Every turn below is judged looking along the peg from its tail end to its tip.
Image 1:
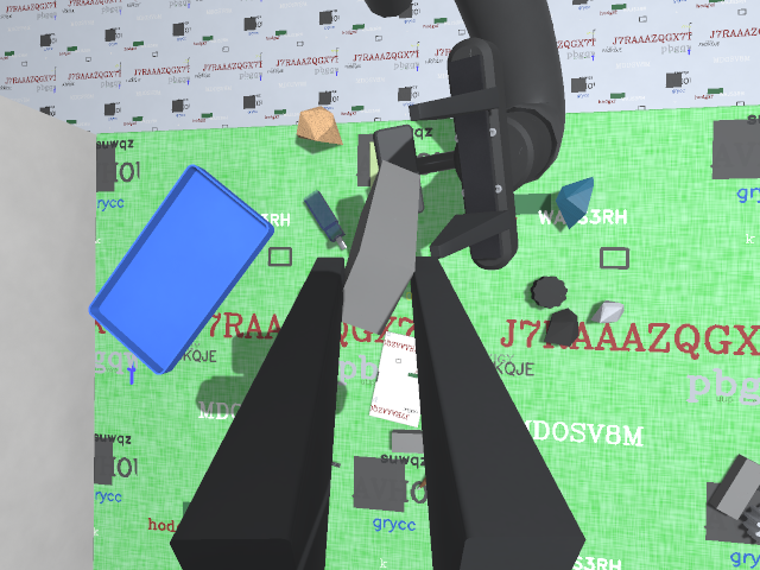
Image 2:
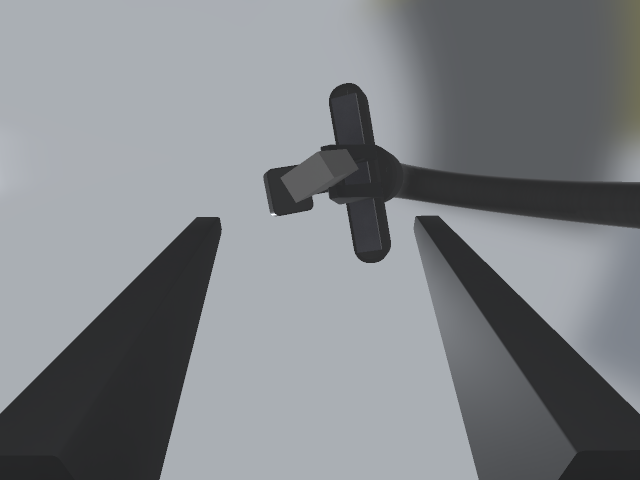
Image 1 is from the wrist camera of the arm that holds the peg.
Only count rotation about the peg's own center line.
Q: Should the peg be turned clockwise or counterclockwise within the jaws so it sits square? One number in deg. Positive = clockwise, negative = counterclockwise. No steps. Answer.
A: -21
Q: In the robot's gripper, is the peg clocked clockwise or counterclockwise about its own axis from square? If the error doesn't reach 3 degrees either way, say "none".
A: Clockwise
